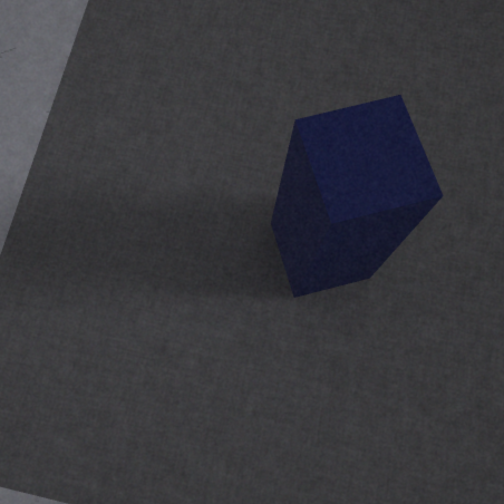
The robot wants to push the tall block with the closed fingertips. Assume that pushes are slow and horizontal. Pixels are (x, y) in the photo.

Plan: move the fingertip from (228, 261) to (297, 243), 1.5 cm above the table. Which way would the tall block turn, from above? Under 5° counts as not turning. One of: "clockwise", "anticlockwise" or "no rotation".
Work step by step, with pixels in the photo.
In the photo, it goes mostly right.
The center of mass is at (338, 212). Projected to the push's height, it's at (326, 235).
The push's line passes through the center of mass.
Pushing right, through the center of mass, slides it with almost no turn.
Answer: no rotation
